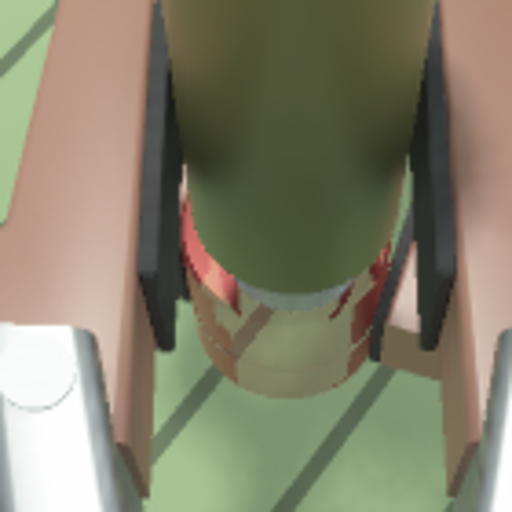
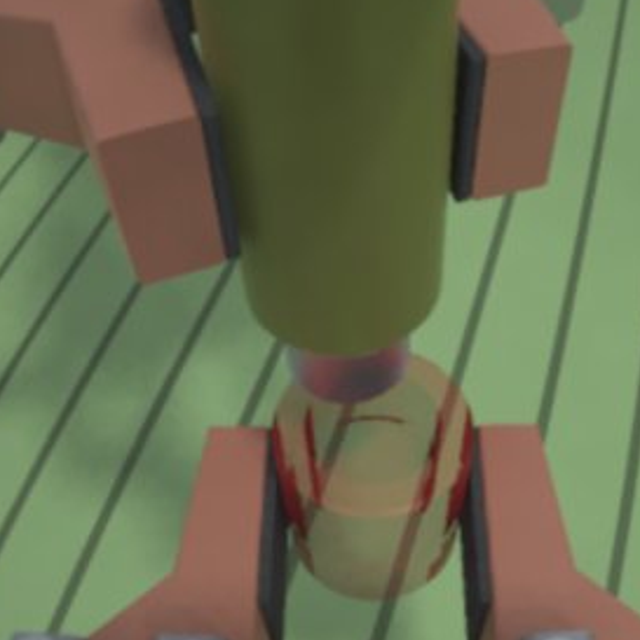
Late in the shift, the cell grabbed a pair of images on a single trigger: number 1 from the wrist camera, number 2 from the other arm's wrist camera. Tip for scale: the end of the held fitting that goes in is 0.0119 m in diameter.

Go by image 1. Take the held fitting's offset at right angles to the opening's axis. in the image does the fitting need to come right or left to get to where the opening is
left
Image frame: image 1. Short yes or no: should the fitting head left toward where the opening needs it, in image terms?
Yes
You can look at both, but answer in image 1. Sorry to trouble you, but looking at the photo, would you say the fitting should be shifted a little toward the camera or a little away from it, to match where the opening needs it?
away
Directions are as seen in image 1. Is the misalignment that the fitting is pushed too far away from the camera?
No
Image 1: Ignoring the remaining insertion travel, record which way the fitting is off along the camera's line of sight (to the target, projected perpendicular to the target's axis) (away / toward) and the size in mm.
Toward, 5 mm
